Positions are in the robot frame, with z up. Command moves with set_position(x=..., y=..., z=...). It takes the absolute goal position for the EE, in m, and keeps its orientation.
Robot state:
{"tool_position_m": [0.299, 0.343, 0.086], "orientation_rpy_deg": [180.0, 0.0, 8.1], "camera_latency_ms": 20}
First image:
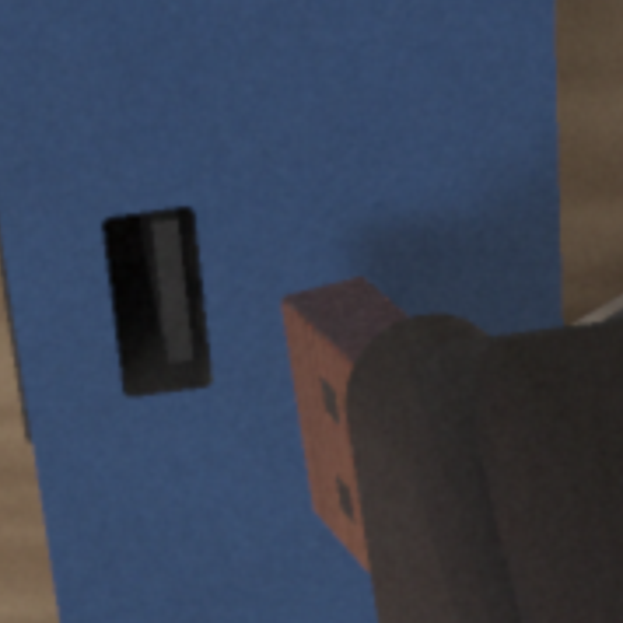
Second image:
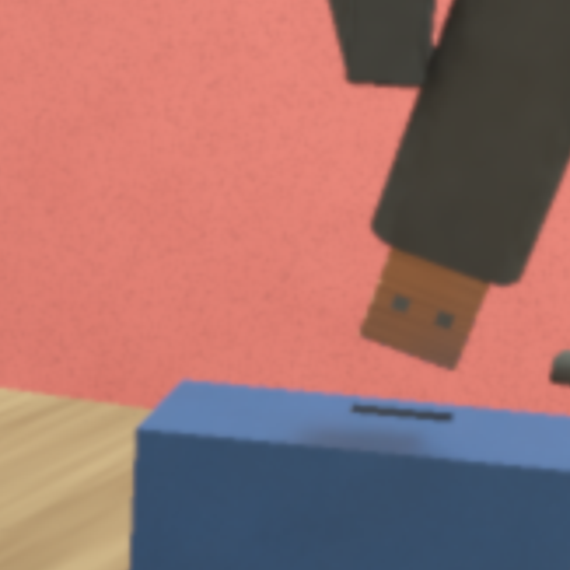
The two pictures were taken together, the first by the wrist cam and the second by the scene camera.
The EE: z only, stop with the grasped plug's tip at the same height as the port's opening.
set_position(x=0.299, y=0.343, z=0.077)
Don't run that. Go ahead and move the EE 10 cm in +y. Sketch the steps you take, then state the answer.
Now at [0.299, 0.343, 0.086]
Move by [0.000, 0.100, 0.000]
x: 0.299 + 0.000 = 0.299
y: 0.343 + 0.100 = 0.443
z: 0.086 + 0.000 = 0.086
Answer: set_position(x=0.299, y=0.443, z=0.086)
